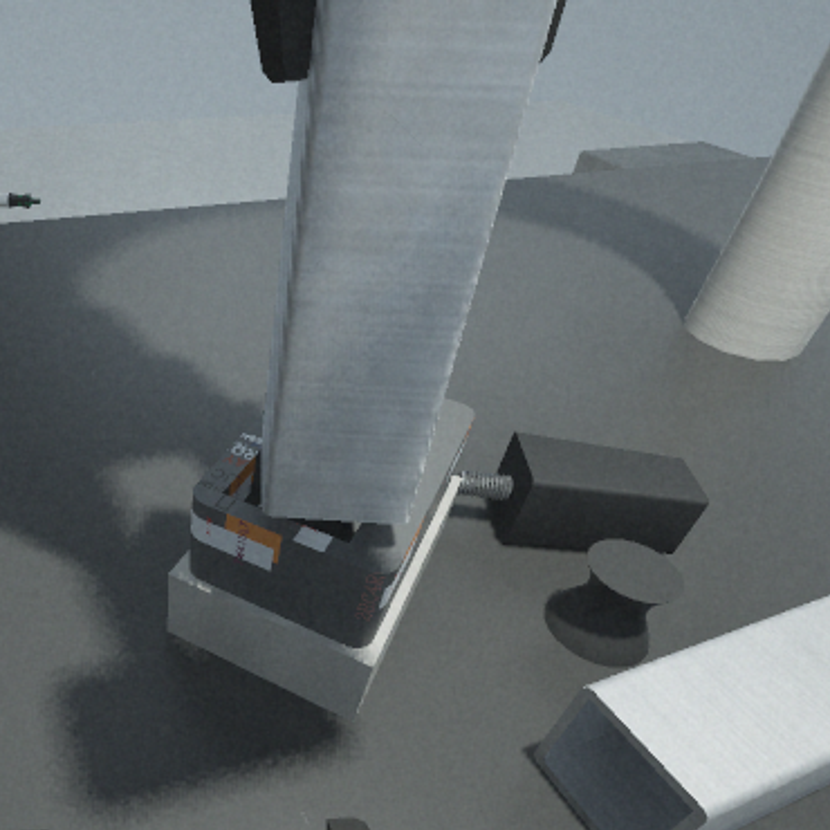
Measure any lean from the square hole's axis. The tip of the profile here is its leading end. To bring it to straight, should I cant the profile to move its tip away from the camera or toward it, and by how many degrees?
Tip away from the camera, 4°

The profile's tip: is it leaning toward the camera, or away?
toward

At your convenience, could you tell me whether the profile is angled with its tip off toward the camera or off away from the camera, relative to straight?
Toward

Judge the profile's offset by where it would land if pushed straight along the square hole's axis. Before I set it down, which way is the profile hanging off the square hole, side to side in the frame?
Right

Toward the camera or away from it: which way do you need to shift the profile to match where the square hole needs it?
Away

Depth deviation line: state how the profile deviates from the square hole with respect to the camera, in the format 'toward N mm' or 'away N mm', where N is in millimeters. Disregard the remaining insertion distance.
toward 6.1 mm

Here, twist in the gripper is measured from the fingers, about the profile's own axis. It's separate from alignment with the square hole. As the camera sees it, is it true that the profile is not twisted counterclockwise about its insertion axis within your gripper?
Yes

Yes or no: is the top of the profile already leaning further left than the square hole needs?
yes

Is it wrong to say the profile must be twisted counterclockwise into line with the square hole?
Yes

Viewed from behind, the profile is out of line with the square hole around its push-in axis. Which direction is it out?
Counterclockwise

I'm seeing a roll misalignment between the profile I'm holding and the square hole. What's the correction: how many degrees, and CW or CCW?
26° CW
